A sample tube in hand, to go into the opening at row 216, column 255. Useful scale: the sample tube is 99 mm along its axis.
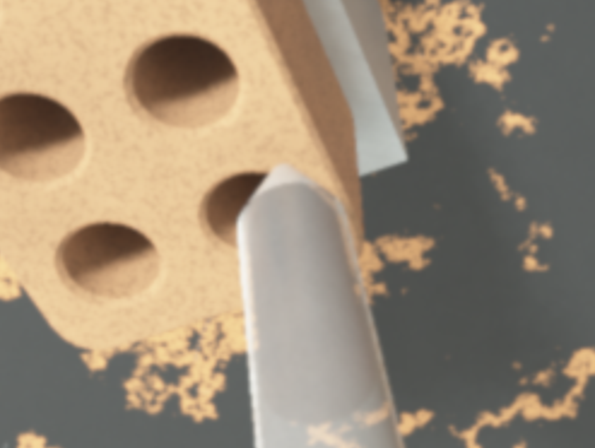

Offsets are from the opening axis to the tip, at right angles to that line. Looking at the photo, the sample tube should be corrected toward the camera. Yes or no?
No
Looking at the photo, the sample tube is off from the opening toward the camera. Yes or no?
Yes
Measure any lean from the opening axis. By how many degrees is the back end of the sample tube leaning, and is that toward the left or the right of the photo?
6°, toward the right.
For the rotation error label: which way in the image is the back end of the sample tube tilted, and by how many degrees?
Right, 6°
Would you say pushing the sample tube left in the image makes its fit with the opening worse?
No
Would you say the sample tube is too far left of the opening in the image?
No
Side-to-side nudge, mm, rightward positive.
-5 mm
